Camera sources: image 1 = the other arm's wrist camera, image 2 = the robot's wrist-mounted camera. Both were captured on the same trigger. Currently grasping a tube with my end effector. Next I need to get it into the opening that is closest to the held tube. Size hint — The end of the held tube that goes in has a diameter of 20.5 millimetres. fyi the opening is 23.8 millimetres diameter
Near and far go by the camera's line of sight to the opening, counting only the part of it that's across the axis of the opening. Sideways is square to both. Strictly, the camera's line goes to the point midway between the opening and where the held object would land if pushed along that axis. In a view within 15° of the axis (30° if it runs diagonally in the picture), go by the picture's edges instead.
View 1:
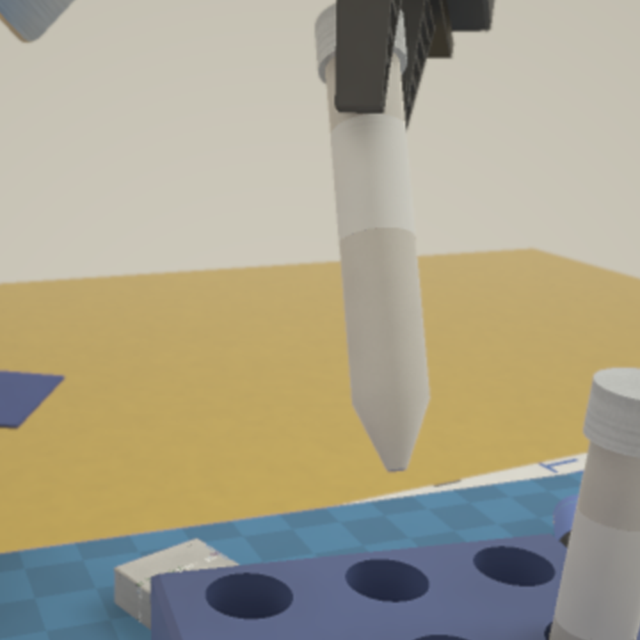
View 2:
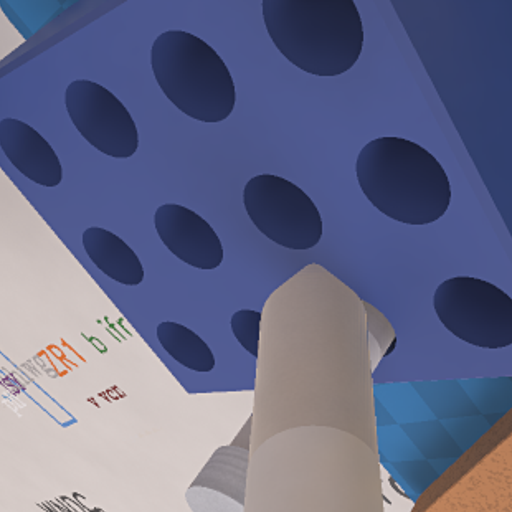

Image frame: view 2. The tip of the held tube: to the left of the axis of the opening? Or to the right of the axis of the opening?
Left

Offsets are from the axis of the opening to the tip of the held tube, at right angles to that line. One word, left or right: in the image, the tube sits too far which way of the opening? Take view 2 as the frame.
left

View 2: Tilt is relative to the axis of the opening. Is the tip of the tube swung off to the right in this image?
No.

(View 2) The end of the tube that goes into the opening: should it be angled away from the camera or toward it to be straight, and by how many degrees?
Toward the camera, 27.8°
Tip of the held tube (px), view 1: [396, 470]
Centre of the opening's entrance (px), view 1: [387, 579]
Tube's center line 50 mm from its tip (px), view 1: [380, 285]
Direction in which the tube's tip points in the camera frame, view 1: [0.07, 0.99, -0.12]
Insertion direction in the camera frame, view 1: [-0.06, 0.91, 0.42]
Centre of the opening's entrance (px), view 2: [402, 182]
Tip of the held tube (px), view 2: [313, 274]
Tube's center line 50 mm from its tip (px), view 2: [313, 426]
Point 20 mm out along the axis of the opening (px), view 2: [363, 236]
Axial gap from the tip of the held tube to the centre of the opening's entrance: 35.2 mm
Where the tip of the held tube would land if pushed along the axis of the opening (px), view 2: [387, 176]
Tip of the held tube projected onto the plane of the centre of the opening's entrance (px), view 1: [383, 586]
